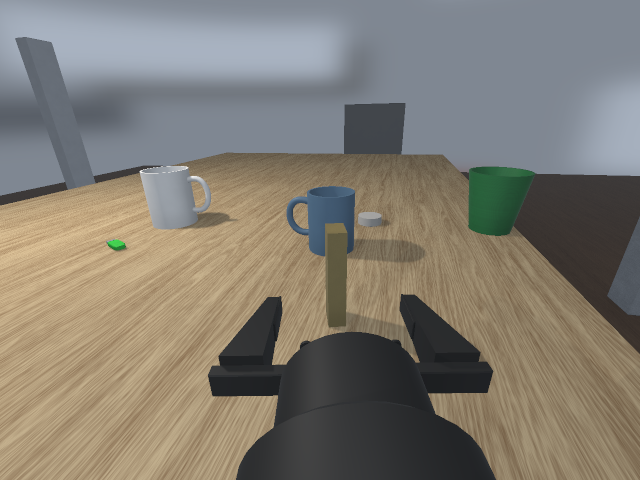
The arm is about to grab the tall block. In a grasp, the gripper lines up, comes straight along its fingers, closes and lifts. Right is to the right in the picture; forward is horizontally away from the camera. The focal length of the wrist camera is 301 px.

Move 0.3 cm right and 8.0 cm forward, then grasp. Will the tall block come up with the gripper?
No

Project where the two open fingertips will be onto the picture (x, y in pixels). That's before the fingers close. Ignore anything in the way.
[296, 248] and [379, 246]
